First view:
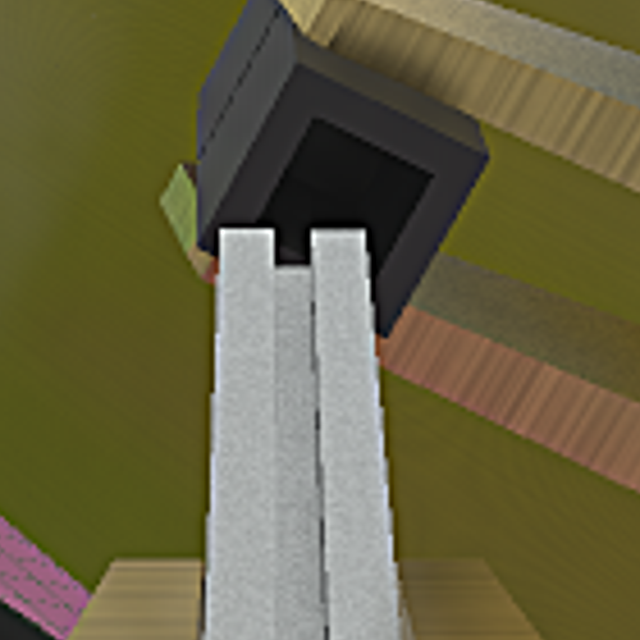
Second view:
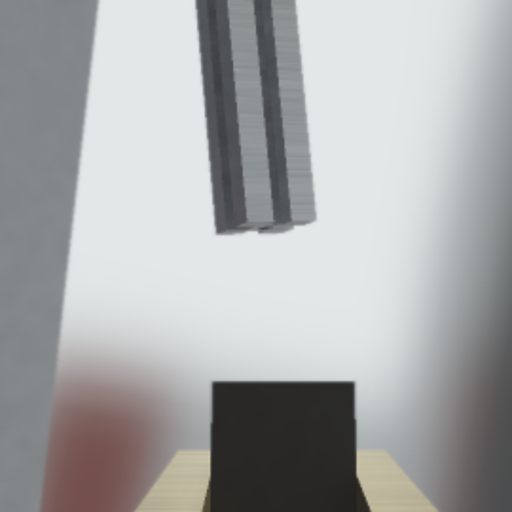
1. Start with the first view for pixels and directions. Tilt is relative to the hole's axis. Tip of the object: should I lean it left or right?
Left.

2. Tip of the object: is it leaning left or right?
Right.

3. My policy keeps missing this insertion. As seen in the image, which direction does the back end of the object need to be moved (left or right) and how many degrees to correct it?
Right, 2 degrees

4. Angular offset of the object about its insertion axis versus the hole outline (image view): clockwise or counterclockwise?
counterclockwise

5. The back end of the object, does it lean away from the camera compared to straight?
Yes

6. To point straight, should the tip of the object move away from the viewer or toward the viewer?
away

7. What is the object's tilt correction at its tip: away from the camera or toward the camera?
The tip needs 5° away from the camera.

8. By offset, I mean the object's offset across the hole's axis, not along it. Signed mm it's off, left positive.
4.6 mm

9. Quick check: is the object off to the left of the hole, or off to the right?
It's off to the left.

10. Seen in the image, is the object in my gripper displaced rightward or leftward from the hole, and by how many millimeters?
Leftward, 4.6 mm

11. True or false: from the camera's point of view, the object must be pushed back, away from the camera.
True

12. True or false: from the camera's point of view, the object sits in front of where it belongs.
True
